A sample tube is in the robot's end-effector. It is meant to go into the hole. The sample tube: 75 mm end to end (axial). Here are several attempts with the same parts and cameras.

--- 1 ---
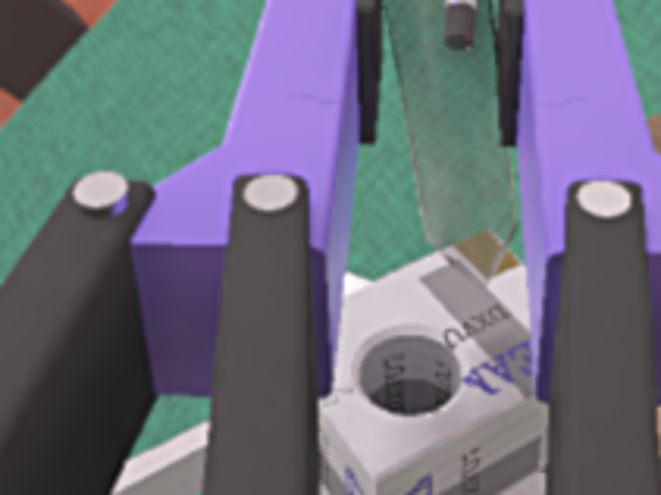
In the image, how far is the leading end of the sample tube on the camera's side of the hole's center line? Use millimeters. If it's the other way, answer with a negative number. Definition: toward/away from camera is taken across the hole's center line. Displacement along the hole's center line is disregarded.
-7.8
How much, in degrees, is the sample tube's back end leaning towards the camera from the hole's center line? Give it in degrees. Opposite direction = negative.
4
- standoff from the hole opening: 11.2 mm

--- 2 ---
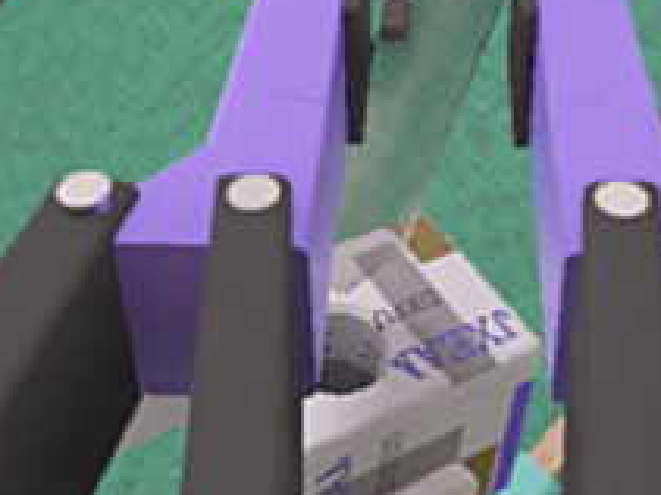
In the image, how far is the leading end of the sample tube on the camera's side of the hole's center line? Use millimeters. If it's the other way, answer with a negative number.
-5.5
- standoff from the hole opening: 6.9 mm

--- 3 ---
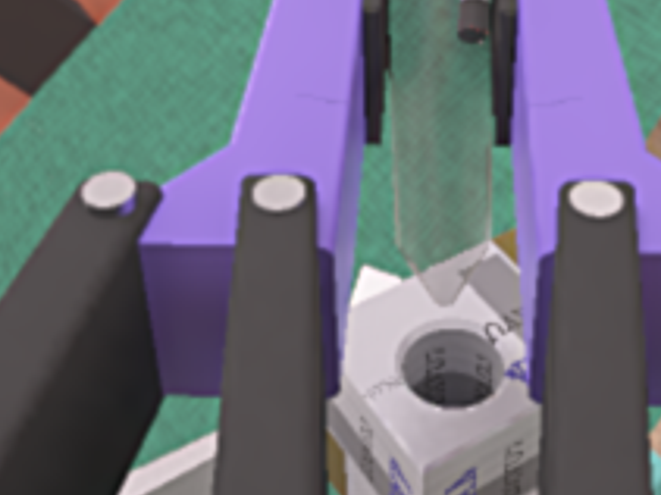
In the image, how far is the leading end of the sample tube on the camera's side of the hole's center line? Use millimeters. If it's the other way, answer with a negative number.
-1.9
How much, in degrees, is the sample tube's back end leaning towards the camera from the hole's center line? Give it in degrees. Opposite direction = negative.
-1
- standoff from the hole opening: 11.7 mm

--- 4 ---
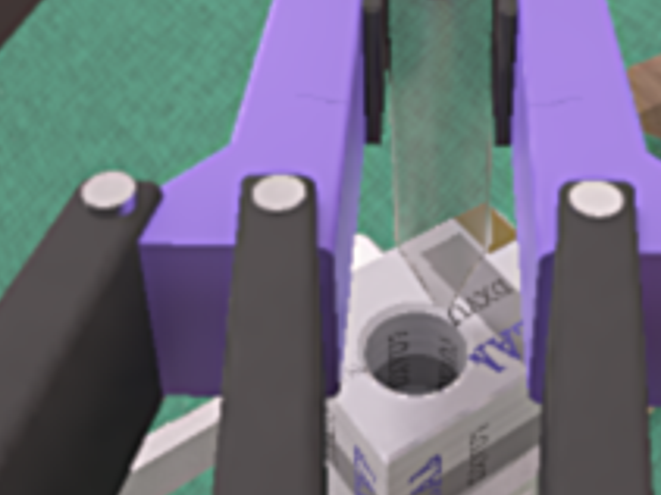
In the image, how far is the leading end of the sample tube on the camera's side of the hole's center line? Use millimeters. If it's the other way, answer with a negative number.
-2.6
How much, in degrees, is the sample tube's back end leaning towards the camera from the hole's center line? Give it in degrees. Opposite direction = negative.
-4
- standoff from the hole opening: 7.9 mm

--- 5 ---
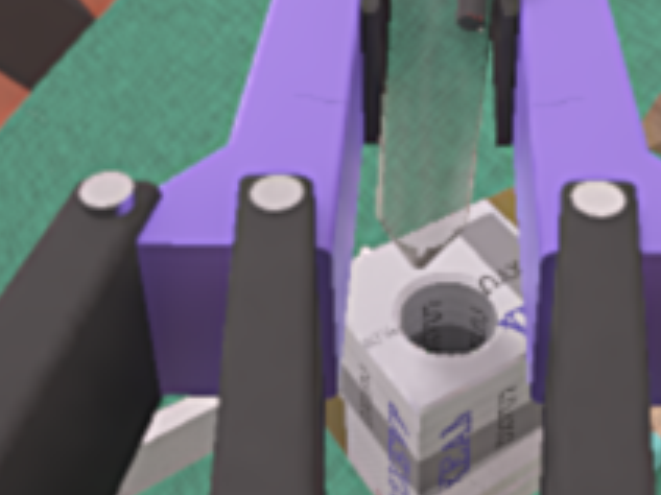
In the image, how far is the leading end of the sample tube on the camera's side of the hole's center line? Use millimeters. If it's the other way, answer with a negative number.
-0.4
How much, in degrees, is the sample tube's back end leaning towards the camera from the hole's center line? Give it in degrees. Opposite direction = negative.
8
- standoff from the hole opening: 10.9 mm

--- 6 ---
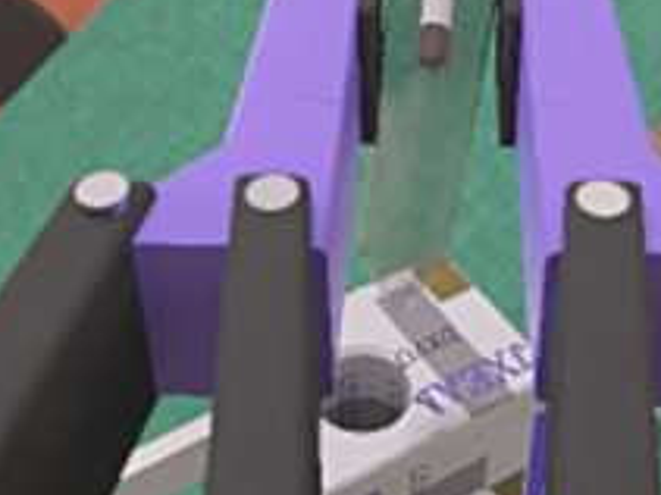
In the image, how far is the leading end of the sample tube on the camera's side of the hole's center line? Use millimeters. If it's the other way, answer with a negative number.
1.7
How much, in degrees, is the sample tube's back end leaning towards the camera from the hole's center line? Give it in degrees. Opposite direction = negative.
-2
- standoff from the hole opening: 20.0 mm

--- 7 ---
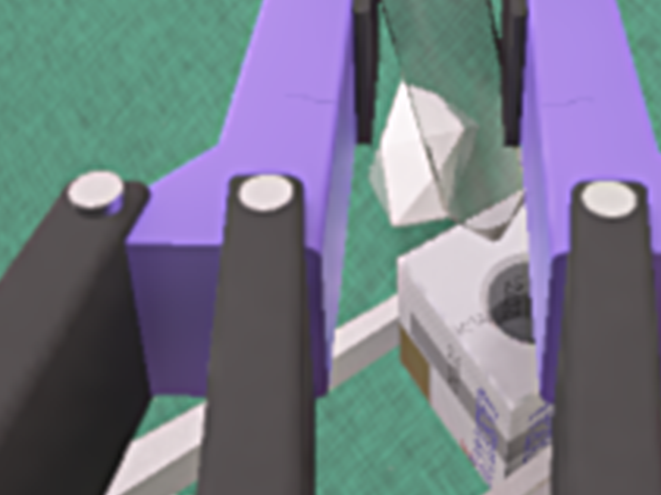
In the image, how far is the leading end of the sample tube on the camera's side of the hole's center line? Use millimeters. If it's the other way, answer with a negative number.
-1.2
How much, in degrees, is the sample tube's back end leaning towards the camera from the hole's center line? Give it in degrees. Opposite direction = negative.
3
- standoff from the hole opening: 15.6 mm

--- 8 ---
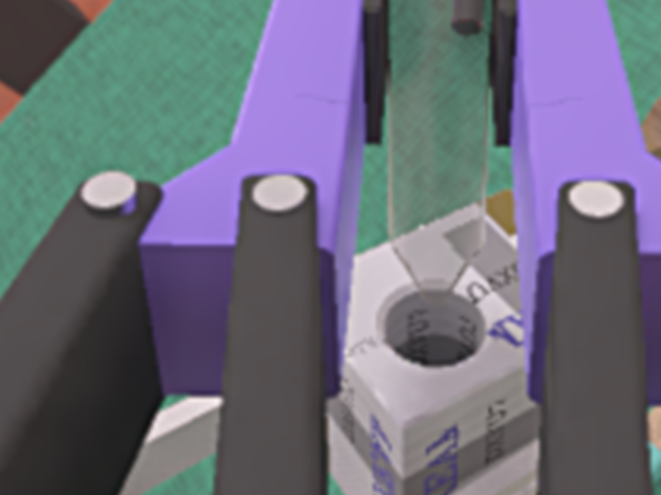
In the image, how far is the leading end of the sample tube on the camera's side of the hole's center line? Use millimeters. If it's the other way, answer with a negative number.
0.0
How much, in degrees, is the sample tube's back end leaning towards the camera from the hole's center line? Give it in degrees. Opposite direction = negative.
0
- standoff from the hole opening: 5.3 mm
